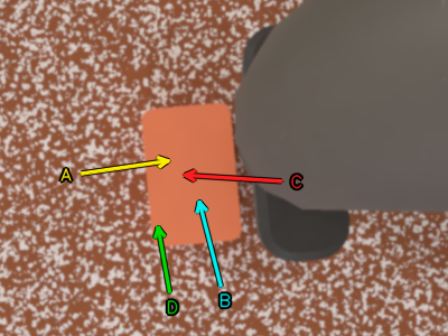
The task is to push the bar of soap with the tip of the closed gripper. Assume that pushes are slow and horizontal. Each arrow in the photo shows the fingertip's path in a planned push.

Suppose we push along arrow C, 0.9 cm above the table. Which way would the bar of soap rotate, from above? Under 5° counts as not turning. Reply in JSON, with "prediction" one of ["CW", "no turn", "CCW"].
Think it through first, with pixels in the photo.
The push goes from (280, 181) to (185, 175).
In the photo, it goes mostly left.
The center of mass is at (192, 175).
The push's line passes through the center of mass.
Pushing left, through the center of mass, slides it with almost no turn.
Answer: {"prediction": "no turn"}
